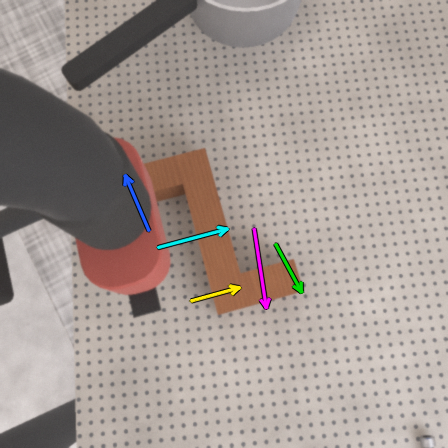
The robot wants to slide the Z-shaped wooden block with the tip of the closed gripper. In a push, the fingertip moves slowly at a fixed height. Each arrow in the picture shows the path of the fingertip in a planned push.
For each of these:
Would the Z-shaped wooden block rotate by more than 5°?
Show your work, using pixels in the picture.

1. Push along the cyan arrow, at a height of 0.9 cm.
Center of mass: [211, 231]
Path: [158, 247] to [226, 229]
The line of the push goes through the center of mass.
That leaves almost no lever to turn it.
Answer: No.
